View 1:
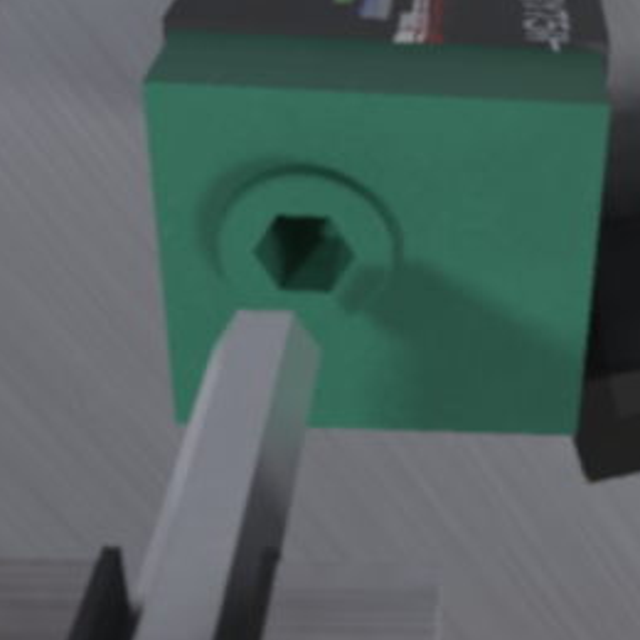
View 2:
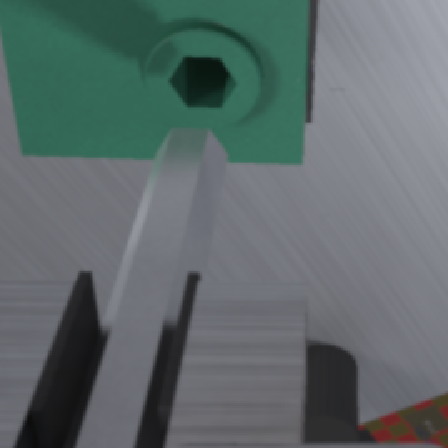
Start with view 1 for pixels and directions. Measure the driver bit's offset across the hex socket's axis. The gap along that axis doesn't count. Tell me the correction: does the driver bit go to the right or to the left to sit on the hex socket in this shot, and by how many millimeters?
To the right, 1.1 millimeters

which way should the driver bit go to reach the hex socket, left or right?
right

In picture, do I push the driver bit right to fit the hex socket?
Yes
